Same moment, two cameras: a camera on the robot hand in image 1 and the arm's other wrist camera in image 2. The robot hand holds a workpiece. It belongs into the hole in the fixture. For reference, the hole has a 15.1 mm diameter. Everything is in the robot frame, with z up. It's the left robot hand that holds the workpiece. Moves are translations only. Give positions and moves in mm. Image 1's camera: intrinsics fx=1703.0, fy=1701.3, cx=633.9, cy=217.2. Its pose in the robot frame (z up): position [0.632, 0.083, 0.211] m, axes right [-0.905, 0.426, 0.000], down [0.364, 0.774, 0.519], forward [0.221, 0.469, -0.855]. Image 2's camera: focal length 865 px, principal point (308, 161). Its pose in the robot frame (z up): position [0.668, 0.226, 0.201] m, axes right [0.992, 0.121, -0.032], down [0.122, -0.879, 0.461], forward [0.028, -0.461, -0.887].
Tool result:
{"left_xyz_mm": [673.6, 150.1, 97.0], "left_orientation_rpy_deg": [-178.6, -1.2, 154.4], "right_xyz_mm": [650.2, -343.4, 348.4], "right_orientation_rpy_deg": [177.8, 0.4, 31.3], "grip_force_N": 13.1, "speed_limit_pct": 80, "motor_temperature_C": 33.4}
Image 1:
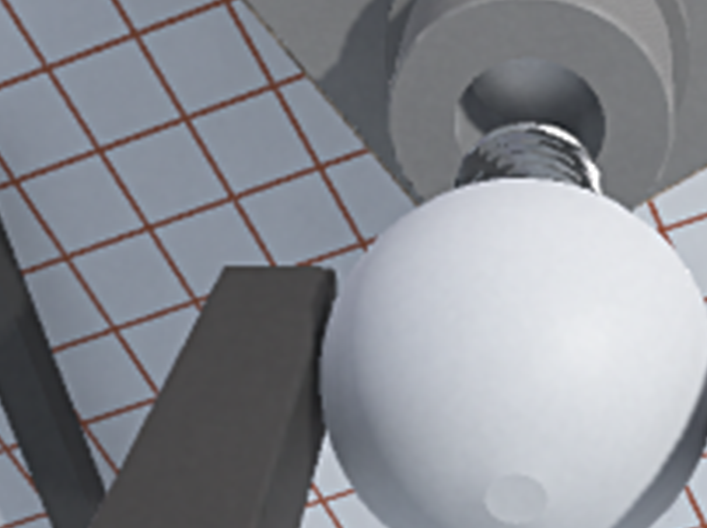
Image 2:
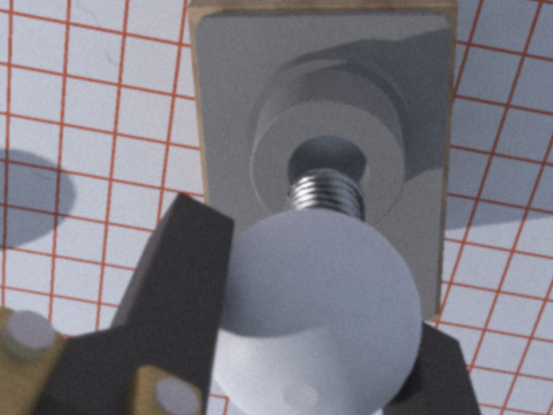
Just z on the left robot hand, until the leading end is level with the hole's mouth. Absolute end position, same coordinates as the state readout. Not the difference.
[673.6, 150.1, 85.6]
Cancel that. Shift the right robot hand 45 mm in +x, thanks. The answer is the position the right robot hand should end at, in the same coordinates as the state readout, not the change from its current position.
[695.2, -343.4, 348.4]
